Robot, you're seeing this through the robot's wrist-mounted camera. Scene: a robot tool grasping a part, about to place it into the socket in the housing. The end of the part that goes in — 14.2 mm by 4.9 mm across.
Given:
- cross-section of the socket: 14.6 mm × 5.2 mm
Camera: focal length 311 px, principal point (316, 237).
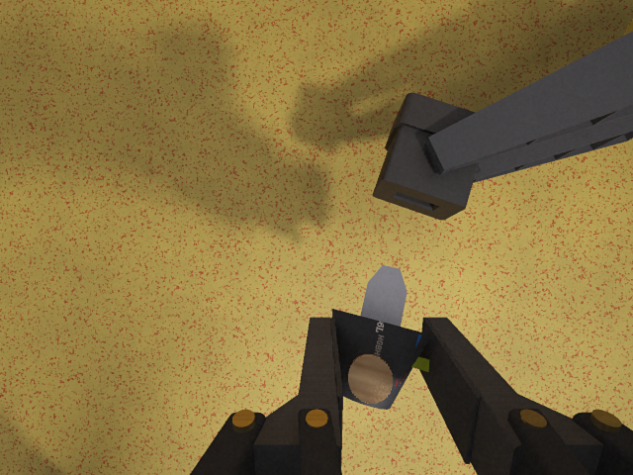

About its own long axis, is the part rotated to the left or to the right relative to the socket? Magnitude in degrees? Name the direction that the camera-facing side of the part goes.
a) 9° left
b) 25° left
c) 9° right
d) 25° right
a
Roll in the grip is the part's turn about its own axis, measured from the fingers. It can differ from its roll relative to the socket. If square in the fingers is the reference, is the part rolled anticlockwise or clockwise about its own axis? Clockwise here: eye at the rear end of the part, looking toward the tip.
anticlockwise
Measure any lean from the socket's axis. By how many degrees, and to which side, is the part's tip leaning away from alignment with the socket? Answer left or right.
6 degrees, left
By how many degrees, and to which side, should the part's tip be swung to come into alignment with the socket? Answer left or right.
6 degrees, right
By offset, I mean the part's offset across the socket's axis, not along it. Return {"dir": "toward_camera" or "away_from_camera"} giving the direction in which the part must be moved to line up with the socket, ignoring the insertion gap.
{"dir": "toward_camera"}
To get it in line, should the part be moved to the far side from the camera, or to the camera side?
To the camera side, 5.7 mm.
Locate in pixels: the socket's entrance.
(414, 201)
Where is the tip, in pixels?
(391, 267)
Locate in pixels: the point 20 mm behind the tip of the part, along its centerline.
(379, 320)
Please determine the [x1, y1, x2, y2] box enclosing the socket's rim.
[394, 192, 436, 209]
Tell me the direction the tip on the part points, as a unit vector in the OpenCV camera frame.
[0.25, -0.95, 0.21]
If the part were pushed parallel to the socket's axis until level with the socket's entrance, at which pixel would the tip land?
(410, 205)
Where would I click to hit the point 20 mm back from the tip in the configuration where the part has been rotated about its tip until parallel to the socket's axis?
(374, 319)
